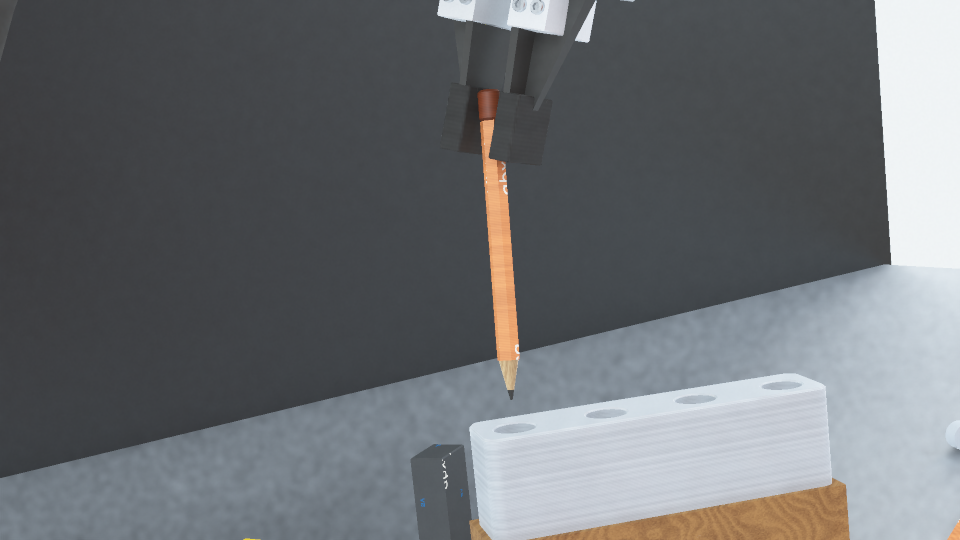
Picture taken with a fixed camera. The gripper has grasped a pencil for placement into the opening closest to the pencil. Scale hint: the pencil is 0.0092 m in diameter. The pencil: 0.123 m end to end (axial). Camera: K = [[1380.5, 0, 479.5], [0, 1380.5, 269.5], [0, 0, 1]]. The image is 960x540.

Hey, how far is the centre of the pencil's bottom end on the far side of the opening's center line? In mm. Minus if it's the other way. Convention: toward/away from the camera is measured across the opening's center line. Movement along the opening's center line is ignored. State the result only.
-3
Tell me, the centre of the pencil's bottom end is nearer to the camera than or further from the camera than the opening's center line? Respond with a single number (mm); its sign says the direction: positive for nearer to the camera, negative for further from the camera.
3
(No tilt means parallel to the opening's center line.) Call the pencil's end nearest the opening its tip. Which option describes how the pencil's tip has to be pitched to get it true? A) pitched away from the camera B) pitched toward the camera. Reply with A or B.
A
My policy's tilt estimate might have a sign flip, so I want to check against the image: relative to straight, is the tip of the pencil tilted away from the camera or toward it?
The tip is tilted toward the camera.
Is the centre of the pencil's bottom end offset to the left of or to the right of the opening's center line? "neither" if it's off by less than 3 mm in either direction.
neither
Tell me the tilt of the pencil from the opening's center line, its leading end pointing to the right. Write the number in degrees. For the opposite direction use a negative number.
-2
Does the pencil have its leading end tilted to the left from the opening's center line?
yes
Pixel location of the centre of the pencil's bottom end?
(511, 399)
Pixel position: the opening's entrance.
(514, 427)
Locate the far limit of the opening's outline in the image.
(514, 422)
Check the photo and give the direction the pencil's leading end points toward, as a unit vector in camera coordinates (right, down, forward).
[0.07, 1.00, 0.00]
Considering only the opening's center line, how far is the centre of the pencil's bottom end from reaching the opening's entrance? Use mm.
12 mm
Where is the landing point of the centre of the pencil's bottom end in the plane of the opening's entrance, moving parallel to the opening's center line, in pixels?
(514, 429)
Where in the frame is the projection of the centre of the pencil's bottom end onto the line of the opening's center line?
(511, 397)
